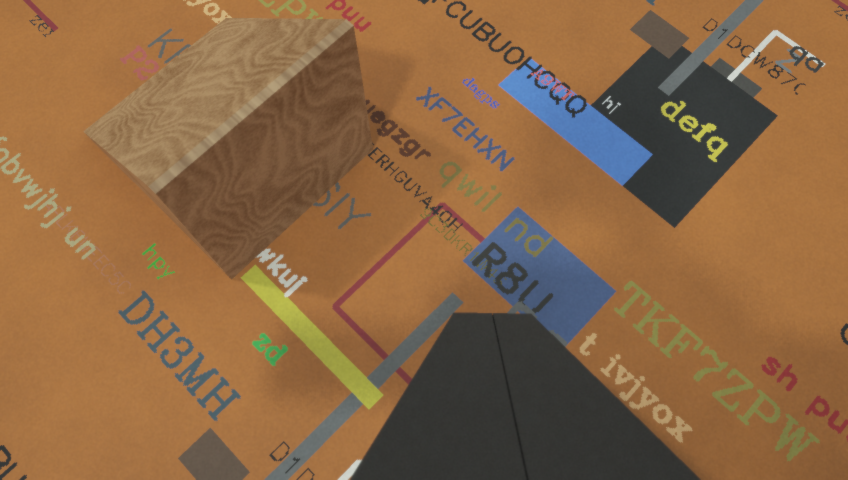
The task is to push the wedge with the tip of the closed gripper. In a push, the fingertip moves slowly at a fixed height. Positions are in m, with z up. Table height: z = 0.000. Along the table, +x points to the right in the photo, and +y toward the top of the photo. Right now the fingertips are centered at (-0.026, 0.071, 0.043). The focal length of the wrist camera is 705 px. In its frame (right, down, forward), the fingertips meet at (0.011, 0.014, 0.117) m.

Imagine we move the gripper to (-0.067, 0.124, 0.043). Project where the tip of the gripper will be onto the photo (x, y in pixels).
(269, 53)

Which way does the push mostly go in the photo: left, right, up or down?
up

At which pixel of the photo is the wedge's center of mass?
(234, 129)

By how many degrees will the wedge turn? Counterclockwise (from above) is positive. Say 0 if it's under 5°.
15
